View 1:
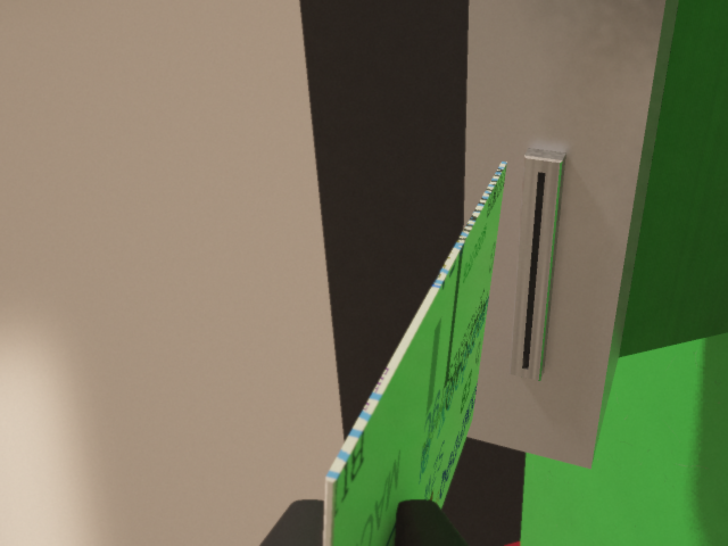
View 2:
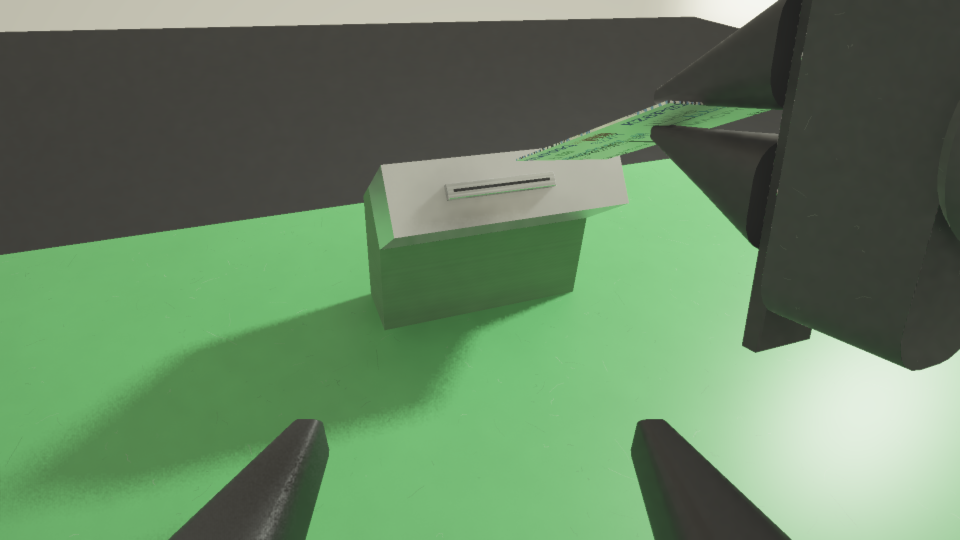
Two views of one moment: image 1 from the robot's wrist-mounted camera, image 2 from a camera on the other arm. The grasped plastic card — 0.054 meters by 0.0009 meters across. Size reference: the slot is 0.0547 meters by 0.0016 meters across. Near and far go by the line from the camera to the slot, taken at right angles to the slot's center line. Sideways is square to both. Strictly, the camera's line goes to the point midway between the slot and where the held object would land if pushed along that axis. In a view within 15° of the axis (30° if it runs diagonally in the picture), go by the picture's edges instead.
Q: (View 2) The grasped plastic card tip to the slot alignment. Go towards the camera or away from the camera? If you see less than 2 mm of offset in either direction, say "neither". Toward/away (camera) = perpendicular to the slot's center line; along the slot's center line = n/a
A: Towards

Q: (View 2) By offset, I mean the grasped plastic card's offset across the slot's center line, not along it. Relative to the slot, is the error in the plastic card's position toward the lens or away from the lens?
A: Away from the lens

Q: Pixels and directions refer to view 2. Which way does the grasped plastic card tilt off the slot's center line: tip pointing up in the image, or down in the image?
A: Up

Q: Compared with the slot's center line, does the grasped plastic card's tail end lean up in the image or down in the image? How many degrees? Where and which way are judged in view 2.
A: 7.9° down

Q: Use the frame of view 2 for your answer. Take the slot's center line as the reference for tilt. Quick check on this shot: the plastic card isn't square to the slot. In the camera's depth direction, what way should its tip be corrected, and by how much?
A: Away from the camera, 7.0°

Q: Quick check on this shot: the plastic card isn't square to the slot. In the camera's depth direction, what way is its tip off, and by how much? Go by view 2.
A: Toward the camera, 7.0°

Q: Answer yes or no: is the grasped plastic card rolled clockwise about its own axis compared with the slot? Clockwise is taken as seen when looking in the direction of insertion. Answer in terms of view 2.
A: Yes

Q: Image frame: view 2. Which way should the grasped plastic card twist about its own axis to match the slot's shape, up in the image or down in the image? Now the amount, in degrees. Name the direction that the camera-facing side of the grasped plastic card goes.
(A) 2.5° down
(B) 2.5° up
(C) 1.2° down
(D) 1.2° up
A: A

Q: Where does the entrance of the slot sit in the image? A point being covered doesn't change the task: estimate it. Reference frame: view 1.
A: (532, 279)

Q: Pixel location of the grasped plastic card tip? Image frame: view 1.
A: (486, 300)

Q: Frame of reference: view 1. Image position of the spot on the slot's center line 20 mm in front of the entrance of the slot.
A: (510, 331)

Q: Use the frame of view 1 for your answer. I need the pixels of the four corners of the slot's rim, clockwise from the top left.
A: (537, 175), (545, 176), (528, 367), (522, 366)

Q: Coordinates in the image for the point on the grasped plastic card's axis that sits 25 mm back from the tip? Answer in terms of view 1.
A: (457, 369)

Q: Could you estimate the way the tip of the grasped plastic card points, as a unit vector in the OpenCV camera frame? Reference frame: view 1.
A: [0.31, -0.42, 0.85]

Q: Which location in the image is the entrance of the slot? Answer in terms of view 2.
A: (503, 184)

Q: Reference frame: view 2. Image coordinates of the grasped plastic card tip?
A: (563, 159)

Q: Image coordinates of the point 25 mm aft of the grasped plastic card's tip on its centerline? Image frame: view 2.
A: (599, 147)

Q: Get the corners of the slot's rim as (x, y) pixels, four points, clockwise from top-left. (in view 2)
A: (454, 188), (548, 177), (549, 180), (455, 192)

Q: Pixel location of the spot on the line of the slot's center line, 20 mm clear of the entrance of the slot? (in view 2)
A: (518, 174)

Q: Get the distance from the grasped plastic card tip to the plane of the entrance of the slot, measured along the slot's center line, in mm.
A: 34

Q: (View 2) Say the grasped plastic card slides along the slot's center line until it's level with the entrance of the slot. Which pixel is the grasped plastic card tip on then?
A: (533, 177)

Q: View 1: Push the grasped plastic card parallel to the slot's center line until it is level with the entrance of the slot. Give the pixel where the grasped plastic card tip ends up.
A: (529, 210)
